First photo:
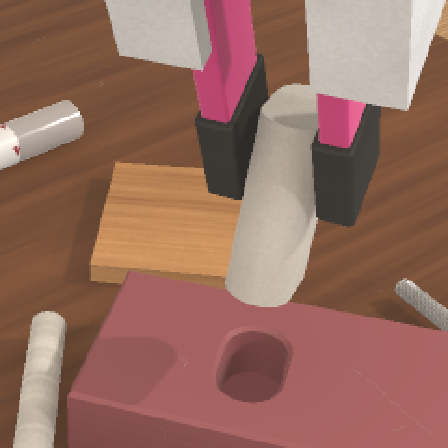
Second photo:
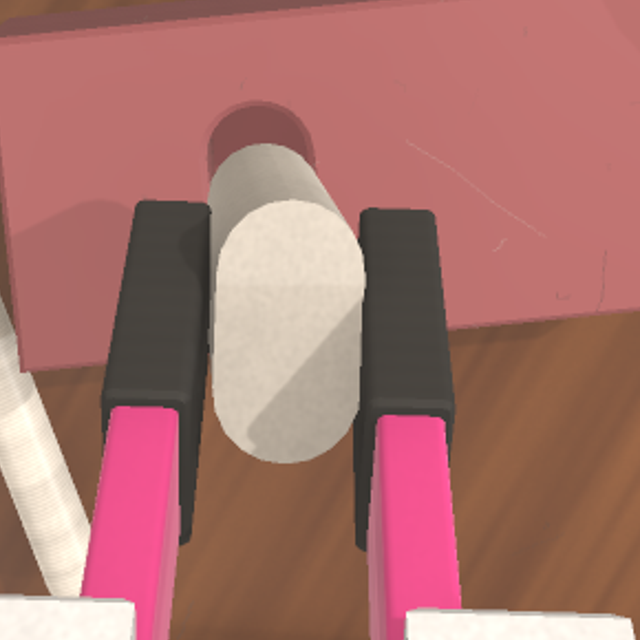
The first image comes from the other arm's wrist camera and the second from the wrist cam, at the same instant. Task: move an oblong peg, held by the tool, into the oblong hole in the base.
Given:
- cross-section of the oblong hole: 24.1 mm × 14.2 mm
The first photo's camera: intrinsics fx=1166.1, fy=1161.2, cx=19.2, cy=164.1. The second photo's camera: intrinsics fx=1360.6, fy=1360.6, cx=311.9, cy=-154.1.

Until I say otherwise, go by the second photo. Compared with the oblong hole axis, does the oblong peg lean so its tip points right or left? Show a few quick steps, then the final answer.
Tip at (263, 242)
30 mm back along its center line: (280, 302)
If it were straight, that would be at (256, 343)
The difference has a component of 21.5 px right
At about 9.93 px/mm, that's 21.5 / 9.93 = 2.2 mm
Its tail end leans asin(2.2 / 30) = 4° that way, so its tip points left
Answer: Left

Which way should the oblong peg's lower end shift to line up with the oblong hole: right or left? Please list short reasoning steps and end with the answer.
Tip at (263, 242), oblong hole at (260, 192)
Gap along the axis ≈ 23.4 mm
Pushed straight in, it lands at (266, 185)
Its miss has a component of 5.9 px right
Scale that way ≈ 7.15 px/mm
Offset = 5.9 / 7.15 = 0.8 mm
Answer: Left

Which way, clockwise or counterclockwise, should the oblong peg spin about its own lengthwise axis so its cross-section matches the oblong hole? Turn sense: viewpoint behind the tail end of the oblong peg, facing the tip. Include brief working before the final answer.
Across its tip, its midline runs from (206, 241) to (319, 242)
Matched to the oblong hole, that would run from (206, 249) to (319, 235)
So it's rolled about 8° clockwise
Answer: Counterclockwise

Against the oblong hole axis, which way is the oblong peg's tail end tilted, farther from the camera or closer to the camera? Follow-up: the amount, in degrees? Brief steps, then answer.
If it were straight, the oblong peg would be seen about 19° from end-on
It's seen about 12° from end-on
Its tail end leans 19 - 12 = 7° closer to the camera, so its tip points farther from the camera
Answer: 7° closer

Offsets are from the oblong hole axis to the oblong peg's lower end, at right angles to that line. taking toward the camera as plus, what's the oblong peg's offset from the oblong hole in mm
+1.1 mm

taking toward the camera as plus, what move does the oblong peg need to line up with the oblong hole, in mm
-1.1 mm

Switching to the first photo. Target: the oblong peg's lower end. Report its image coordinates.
(265, 278)

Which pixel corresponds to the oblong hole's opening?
(252, 362)

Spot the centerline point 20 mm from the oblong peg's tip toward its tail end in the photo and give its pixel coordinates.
(283, 197)

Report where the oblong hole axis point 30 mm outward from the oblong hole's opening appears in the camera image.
(261, 255)

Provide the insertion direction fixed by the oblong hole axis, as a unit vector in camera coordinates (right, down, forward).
[0.04, 0.85, 0.53]

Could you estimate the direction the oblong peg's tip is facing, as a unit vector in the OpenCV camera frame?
[-0.09, 0.89, 0.46]

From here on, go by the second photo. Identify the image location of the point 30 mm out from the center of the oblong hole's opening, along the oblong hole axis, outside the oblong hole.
(254, 269)

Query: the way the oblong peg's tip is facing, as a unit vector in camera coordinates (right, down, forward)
[-0.10, 0.09, 0.99]

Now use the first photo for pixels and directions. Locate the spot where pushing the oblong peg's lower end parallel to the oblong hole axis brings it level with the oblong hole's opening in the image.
(257, 360)

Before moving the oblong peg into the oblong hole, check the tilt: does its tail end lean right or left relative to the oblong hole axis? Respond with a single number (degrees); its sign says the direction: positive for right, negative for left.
6

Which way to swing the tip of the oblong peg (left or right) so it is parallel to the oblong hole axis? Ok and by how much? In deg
6° right
